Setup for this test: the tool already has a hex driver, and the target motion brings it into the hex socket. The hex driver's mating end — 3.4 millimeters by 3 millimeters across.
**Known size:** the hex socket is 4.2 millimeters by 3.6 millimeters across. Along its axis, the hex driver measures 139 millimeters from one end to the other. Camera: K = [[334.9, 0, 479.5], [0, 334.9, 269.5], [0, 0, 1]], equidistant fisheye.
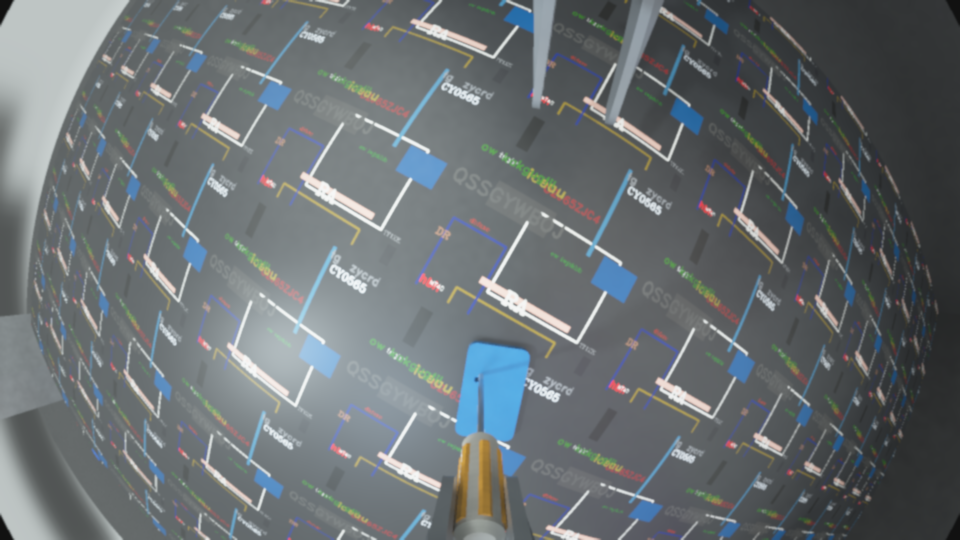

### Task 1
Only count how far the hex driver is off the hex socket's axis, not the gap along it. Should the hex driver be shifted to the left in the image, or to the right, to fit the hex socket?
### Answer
It should be shifted to the left.

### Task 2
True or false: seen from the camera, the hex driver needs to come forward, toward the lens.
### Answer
False

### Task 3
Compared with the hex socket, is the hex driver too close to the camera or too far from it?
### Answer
Too close

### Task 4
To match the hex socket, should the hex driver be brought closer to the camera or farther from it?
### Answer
Farther

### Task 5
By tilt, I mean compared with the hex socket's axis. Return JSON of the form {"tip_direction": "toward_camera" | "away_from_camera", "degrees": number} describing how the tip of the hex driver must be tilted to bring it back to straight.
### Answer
{"tip_direction": "away_from_camera", "degrees": 5}

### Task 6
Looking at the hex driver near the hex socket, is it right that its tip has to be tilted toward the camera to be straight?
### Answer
No
